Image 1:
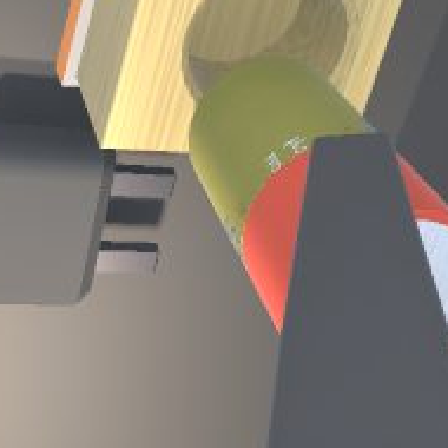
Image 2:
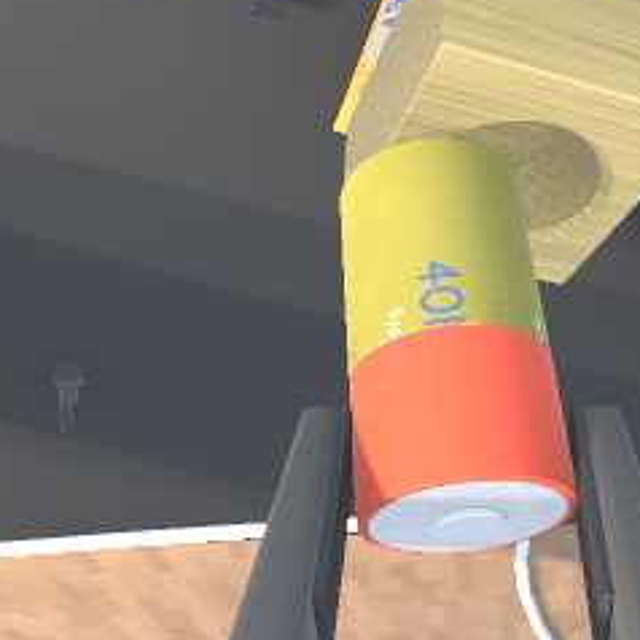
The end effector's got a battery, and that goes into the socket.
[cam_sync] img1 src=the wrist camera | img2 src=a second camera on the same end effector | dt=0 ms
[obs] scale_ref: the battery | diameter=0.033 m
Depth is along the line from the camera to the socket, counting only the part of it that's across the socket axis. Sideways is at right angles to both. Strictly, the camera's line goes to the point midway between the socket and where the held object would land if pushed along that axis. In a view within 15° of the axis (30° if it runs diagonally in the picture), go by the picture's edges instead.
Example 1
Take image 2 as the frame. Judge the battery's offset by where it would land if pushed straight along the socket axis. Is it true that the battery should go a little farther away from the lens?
Yes
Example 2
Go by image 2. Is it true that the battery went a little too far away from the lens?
No
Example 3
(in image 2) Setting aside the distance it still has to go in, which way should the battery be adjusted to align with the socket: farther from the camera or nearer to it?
Farther
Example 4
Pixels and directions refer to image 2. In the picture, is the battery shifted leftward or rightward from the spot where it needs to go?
It's shifted leftward.
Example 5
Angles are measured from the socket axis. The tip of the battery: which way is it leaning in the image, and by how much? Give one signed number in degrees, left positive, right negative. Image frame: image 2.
4.9°
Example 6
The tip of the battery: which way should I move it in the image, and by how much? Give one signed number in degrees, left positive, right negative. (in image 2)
-4.9°
